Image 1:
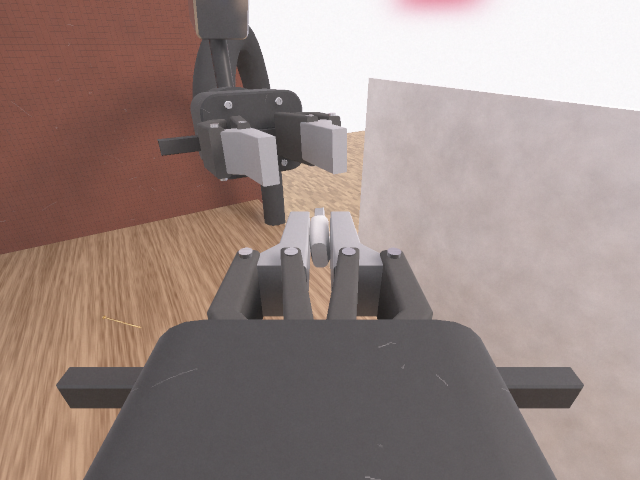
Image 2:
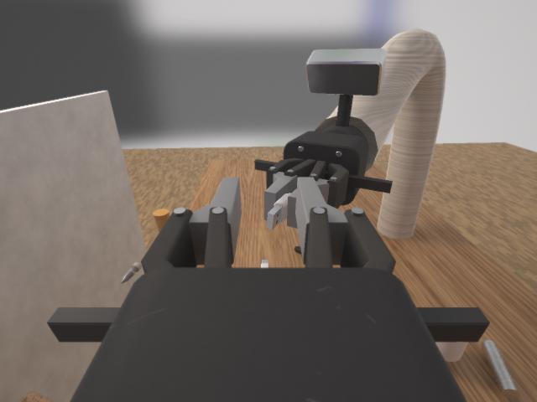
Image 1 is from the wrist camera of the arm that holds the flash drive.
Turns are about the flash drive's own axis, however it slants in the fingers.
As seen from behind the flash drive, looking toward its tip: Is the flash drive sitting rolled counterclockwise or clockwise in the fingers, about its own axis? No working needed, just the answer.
counterclockwise

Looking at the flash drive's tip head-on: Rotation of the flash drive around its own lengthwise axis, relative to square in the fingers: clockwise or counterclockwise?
clockwise

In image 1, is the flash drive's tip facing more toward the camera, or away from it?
away
